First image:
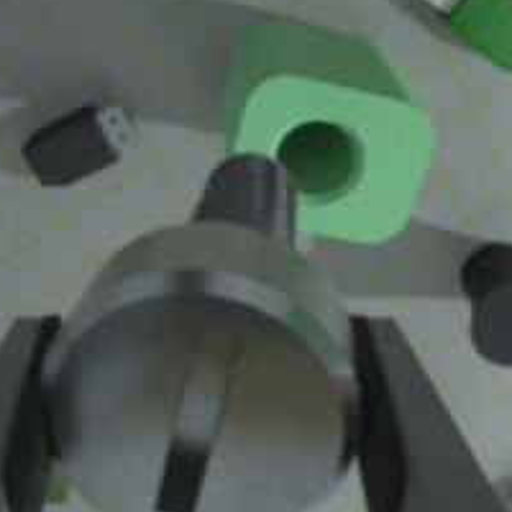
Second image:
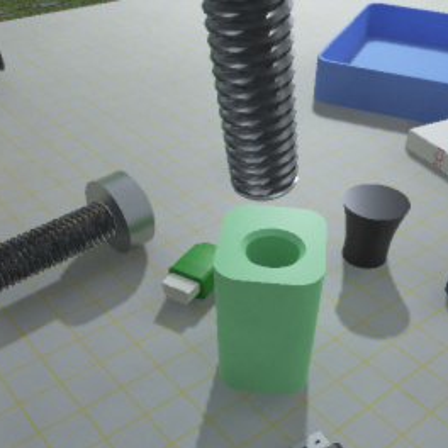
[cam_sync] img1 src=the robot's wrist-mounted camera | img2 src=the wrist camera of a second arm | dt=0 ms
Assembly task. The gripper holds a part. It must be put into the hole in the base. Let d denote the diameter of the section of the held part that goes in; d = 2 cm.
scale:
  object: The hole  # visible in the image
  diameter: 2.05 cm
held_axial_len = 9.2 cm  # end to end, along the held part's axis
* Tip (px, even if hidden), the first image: (250,196)
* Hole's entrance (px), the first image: (316,161)
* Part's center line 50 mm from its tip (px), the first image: (229,287)
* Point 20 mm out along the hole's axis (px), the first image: (326,195)
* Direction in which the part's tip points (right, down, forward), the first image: [0.12, -0.48, 0.87]
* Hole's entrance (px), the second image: (272,247)
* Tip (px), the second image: (265,180)
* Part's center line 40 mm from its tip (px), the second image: (248,17)
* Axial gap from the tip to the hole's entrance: 35 mm
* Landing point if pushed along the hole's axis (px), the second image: (261,279)
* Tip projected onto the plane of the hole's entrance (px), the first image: (244,136)
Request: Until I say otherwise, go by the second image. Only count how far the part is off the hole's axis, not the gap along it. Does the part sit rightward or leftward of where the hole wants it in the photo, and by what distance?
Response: Leftward, 4 mm
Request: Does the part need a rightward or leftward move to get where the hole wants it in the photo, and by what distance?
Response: Rightward, 4 mm
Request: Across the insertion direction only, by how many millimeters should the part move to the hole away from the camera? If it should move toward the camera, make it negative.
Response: +19 mm
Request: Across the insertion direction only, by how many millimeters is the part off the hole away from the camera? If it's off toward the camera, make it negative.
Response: -19 mm
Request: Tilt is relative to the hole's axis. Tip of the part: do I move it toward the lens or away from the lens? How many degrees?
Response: Toward the lens, 8°
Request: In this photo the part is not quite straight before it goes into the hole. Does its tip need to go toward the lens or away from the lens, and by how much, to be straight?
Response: Toward the lens, 8°
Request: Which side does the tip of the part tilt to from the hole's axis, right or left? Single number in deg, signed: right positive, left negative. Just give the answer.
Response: +7
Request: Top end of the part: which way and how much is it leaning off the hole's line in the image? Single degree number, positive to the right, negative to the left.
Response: -7°
